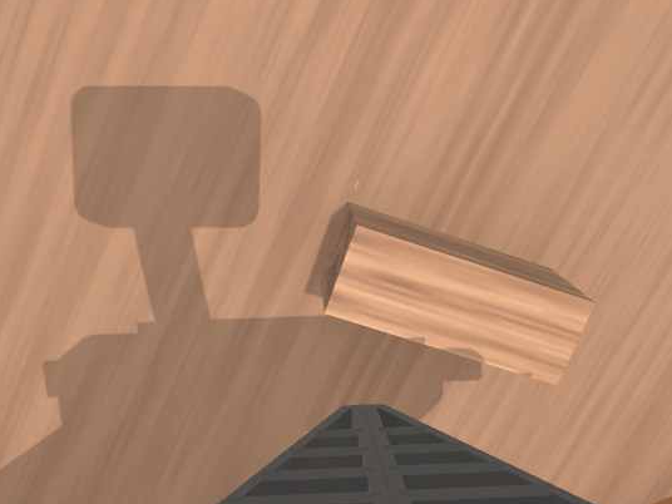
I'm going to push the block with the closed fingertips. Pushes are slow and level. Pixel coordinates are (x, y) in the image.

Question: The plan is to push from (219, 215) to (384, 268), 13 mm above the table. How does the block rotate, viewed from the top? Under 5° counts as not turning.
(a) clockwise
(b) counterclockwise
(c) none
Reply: c
